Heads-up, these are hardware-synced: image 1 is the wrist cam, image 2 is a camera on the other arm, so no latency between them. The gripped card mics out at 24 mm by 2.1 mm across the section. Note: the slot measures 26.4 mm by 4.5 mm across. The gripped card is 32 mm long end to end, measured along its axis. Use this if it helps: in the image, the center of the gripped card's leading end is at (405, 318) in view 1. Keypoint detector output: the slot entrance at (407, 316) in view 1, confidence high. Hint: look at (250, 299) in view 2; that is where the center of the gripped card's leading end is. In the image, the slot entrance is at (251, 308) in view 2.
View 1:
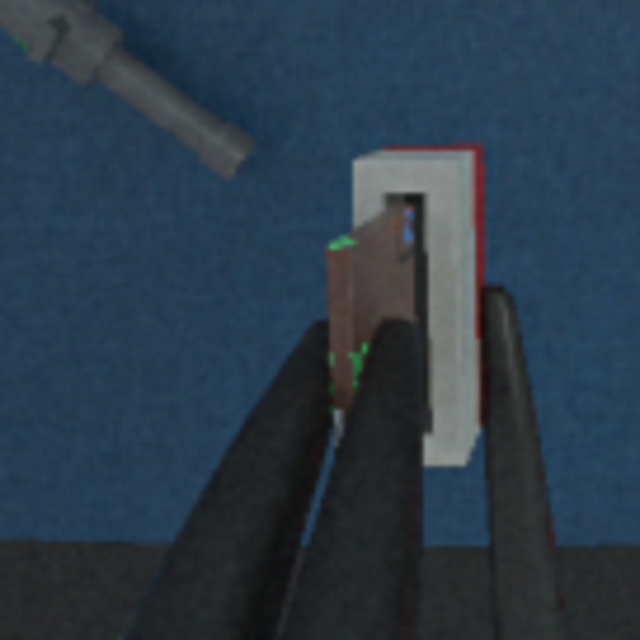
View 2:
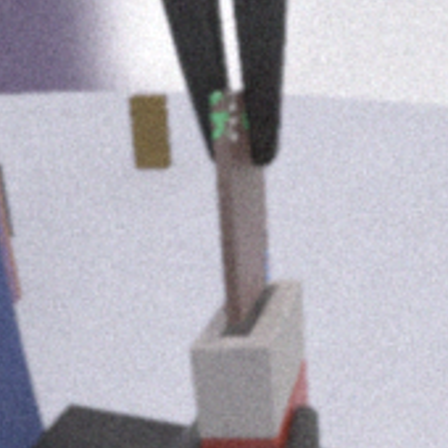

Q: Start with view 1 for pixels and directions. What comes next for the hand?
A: It's lined up and straight, so slide it straight in.
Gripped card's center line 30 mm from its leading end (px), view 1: (348, 385)
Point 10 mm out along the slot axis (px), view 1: (391, 334)
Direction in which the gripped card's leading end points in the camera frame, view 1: [0.00, -0.20, 0.98]
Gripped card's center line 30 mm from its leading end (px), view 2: (239, 103)
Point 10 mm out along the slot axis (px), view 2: (247, 244)
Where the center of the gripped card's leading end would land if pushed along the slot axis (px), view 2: (251, 308)
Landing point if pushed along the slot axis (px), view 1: (407, 316)
